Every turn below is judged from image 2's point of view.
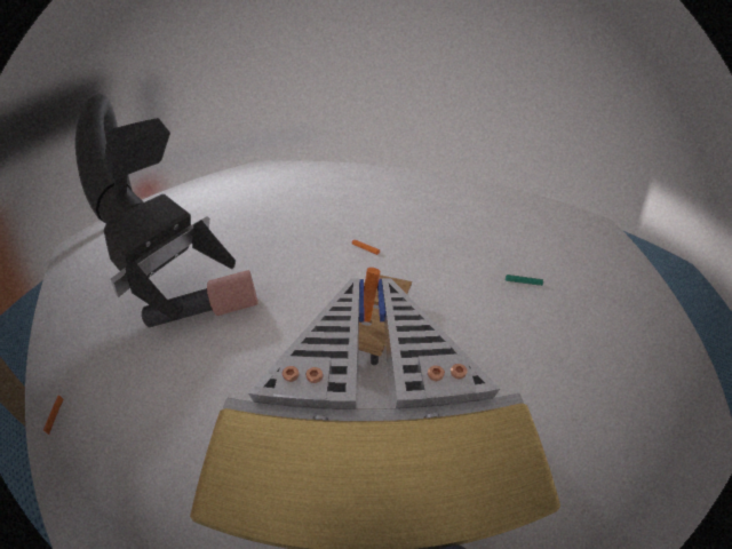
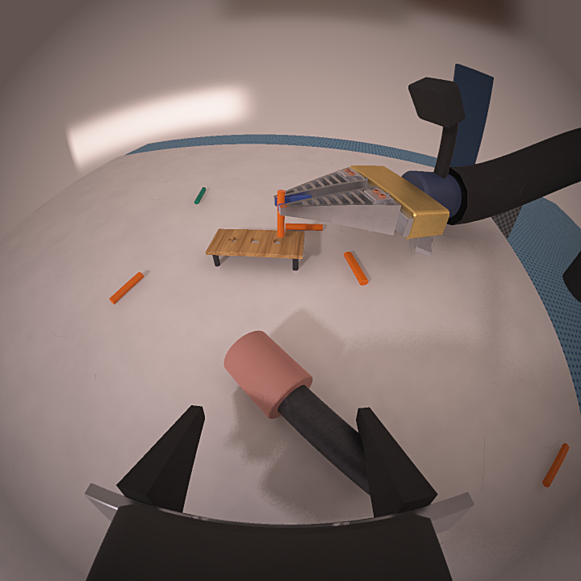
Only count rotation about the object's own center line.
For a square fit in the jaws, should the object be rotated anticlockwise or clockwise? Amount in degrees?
Anticlockwise, 23°
